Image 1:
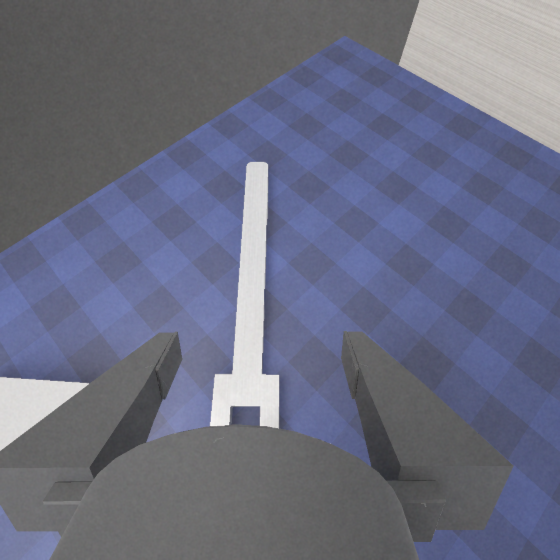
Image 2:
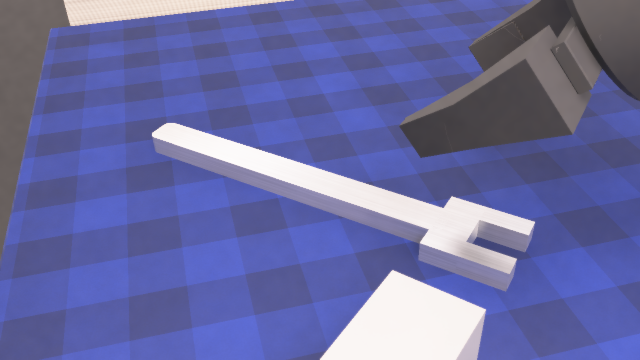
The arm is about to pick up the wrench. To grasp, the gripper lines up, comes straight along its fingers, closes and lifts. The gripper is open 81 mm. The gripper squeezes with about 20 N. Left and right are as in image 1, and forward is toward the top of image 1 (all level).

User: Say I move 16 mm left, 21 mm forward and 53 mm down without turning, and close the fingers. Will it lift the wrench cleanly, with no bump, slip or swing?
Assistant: No.

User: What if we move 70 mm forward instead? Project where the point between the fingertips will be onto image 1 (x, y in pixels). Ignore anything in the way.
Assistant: (264, 227)

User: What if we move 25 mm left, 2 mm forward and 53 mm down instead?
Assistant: (227, 361)

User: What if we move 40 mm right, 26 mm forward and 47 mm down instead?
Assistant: (325, 322)

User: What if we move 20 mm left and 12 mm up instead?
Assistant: (216, 338)
